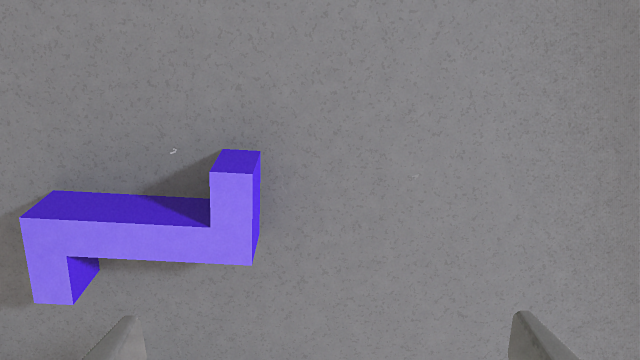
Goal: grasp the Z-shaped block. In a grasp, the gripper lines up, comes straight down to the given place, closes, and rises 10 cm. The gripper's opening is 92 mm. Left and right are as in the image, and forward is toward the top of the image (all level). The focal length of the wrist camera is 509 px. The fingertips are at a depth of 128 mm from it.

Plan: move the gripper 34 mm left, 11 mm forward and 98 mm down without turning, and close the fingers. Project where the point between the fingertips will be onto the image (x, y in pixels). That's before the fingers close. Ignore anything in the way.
[244, 163]

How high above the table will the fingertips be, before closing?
10 mm

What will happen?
It's held firmly, and lifts cleanly.
